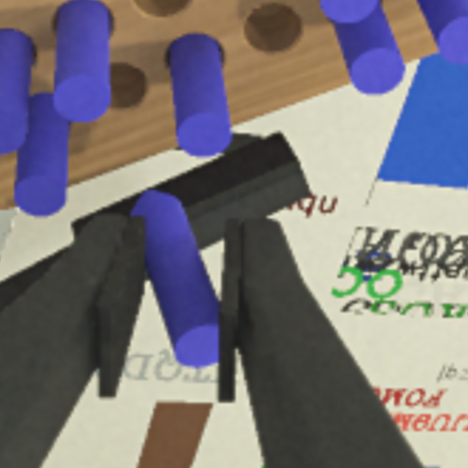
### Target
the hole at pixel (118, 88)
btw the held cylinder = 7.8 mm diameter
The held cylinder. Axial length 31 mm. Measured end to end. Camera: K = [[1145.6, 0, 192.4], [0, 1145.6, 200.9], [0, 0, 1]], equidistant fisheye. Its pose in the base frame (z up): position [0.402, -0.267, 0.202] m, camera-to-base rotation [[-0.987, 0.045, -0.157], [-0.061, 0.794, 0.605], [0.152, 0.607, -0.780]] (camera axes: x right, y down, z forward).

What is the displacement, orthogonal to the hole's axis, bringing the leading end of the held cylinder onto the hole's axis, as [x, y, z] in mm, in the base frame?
[4.3, -5.8, -0.1]
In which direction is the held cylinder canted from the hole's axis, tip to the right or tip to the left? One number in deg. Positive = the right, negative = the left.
-11
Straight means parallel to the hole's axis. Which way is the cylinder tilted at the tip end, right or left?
Left
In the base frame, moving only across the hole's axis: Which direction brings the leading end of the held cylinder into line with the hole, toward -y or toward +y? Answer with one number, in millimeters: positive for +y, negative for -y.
-5.8
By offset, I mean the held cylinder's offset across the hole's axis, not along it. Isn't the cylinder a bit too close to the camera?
No
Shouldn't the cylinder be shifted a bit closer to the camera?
Yes
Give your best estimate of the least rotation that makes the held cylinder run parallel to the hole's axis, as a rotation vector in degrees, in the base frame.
[-1, 11, 0]
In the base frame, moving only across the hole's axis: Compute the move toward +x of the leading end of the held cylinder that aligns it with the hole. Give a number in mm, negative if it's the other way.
4.3
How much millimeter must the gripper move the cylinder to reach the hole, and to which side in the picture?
3.9 mm to the left
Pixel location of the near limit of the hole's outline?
(117, 64)
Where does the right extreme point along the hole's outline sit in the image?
(146, 87)
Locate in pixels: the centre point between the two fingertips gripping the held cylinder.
(185, 254)
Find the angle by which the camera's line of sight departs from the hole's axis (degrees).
34°
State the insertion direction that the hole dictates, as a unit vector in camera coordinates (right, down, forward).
[-0.07, -0.64, 0.77]
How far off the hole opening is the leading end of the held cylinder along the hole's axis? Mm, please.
19.1 mm
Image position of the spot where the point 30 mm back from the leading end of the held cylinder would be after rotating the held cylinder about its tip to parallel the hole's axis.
(158, 346)
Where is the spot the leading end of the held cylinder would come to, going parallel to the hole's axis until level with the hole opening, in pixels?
(144, 118)
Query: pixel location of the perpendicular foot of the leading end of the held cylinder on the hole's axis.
(120, 163)
